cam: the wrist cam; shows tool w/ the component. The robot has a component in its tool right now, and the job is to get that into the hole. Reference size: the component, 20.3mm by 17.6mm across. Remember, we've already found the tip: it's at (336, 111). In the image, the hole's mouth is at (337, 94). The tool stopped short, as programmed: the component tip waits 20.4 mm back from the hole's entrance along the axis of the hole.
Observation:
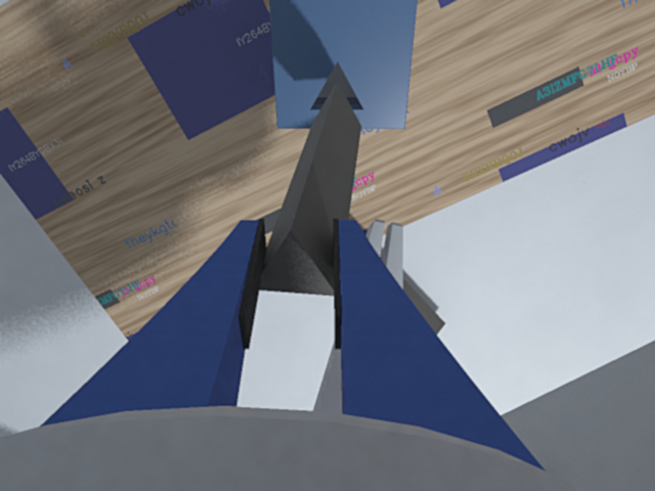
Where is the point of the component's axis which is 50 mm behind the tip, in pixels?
(321, 166)
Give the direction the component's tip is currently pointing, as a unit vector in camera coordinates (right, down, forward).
[0.11, -0.58, 0.81]
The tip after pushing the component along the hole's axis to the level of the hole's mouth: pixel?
(336, 94)
